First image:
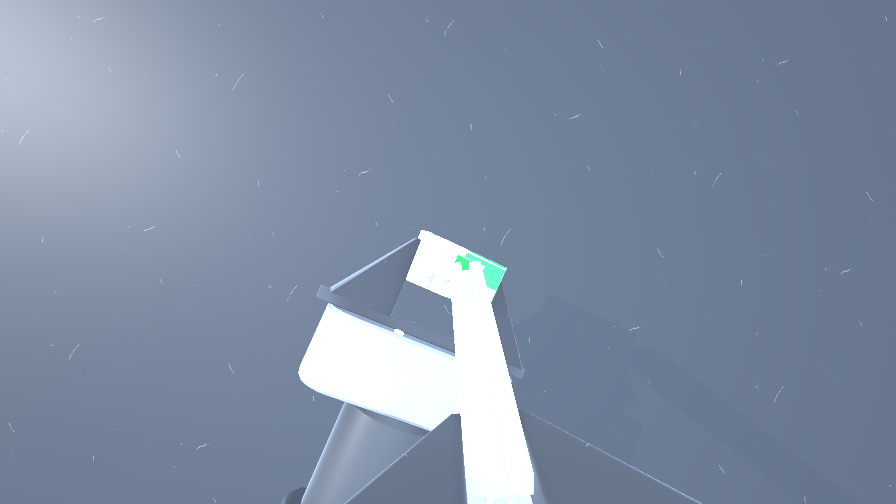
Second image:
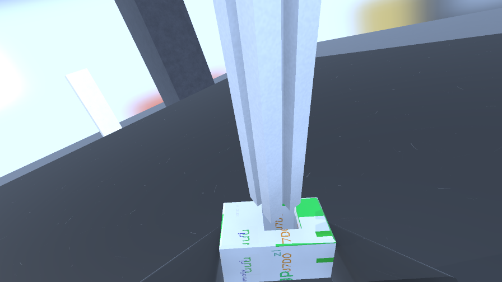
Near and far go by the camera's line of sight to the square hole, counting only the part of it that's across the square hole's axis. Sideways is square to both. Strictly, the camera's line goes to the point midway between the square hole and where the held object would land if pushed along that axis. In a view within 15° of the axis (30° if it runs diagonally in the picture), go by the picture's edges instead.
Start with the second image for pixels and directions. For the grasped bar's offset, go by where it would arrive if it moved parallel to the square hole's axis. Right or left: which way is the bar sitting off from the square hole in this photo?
left

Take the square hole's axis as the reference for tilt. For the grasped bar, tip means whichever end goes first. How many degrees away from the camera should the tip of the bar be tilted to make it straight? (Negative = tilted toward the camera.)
-20°

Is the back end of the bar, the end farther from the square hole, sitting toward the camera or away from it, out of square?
Toward the camera

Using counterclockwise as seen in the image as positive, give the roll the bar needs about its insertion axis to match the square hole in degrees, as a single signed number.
-30

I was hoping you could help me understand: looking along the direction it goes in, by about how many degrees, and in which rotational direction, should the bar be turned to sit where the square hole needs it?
30° clockwise

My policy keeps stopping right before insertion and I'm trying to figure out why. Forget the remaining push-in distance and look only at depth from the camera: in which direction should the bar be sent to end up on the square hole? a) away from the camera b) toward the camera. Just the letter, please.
a

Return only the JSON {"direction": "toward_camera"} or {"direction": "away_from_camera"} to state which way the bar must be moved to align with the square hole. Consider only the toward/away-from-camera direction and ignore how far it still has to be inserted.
{"direction": "away_from_camera"}

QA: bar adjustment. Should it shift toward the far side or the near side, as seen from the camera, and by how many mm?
Far side, 1.3 mm
